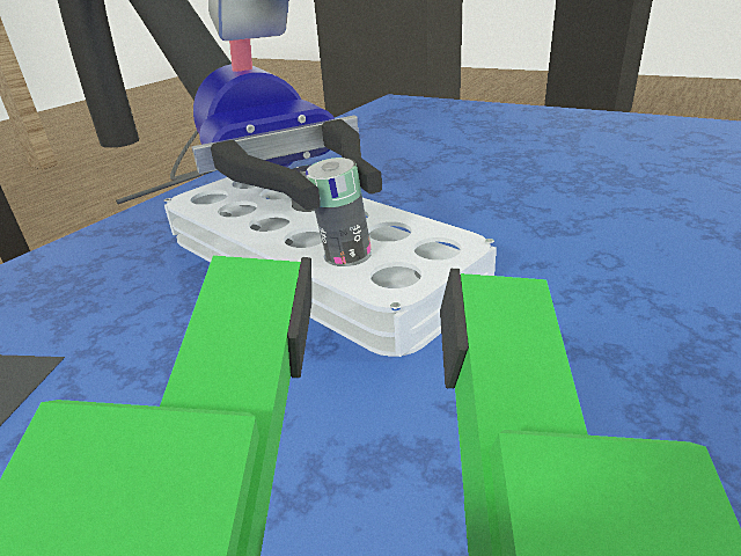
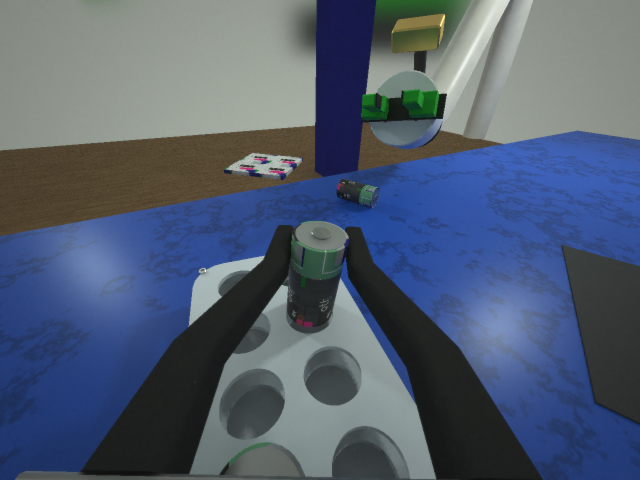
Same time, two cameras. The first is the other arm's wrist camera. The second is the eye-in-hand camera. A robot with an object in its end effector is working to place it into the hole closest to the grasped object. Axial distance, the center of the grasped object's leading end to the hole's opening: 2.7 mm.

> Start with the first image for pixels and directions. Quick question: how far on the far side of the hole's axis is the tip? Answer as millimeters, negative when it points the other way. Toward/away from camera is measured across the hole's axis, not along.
-1.2
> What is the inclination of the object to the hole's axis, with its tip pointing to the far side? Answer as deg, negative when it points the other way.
+3
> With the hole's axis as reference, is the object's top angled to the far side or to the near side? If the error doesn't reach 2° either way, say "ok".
near side
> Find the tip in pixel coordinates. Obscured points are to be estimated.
[348, 251]
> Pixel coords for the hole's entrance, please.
[347, 254]
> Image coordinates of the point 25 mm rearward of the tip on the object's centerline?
[339, 211]
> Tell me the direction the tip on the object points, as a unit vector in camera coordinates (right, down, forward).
[0.15, 0.81, 0.56]
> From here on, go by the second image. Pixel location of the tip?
[309, 308]
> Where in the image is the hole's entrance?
[309, 313]
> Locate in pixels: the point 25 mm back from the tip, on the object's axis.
[314, 275]
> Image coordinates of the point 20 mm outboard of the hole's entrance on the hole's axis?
[309, 287]
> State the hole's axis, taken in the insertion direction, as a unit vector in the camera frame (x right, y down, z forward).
[-0.02, 0.83, 0.56]
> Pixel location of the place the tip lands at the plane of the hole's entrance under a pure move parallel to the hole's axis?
[309, 311]
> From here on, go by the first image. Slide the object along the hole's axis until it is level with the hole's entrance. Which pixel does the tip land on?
[348, 255]
